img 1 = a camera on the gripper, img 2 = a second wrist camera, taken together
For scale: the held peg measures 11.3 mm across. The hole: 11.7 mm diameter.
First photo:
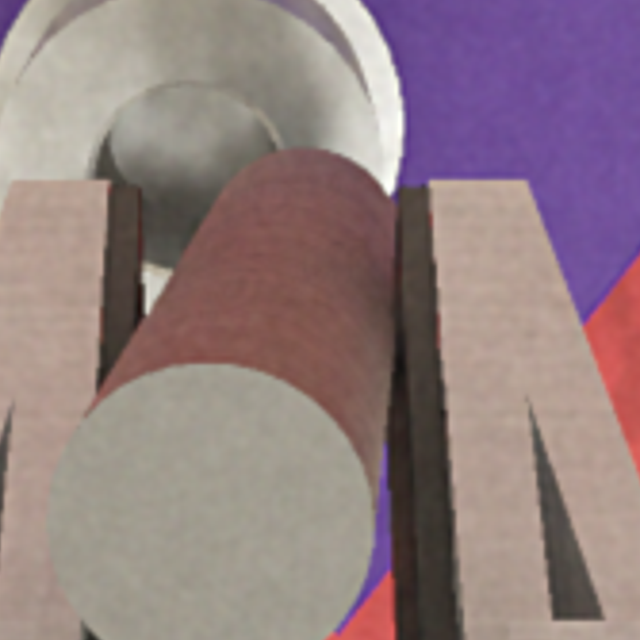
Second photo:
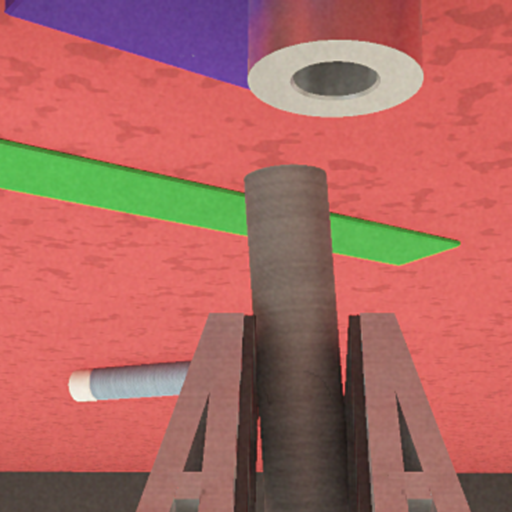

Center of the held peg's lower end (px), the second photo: [285, 177]
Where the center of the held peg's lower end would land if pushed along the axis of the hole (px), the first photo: [300, 197]
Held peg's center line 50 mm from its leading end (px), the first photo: [239, 436]
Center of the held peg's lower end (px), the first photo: [305, 246]
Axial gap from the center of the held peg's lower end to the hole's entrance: 14.3 mm
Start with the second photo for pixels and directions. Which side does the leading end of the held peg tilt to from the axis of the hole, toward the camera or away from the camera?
Toward
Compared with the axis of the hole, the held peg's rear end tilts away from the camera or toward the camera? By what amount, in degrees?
Away, 3.5°
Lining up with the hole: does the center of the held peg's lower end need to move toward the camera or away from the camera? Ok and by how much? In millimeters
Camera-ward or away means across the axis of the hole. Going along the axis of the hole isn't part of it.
Away, 1.1 mm
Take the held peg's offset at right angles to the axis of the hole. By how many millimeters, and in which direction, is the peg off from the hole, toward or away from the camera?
1.1 mm toward the camera
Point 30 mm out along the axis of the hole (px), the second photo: [337, 290]
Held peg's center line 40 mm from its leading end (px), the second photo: [306, 473]
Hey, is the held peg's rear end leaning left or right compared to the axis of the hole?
Right
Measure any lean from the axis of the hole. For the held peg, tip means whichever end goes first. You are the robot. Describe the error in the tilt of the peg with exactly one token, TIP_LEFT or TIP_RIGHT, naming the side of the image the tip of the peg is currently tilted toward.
TIP_LEFT
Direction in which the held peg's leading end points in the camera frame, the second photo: [-0.07, -0.99, 0.14]
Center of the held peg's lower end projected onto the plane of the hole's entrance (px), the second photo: [285, 78]
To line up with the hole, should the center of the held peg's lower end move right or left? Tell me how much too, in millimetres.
Right, 6.9 mm
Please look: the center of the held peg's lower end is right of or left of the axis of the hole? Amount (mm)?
Left, 6.9 mm
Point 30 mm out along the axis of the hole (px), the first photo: [175, 290]
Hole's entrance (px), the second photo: [335, 81]
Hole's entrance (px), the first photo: [188, 181]
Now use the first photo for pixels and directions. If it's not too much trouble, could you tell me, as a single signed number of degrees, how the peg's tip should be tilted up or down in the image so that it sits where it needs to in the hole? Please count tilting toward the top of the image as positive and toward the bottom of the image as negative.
+3.4°
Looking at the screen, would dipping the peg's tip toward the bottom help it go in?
No
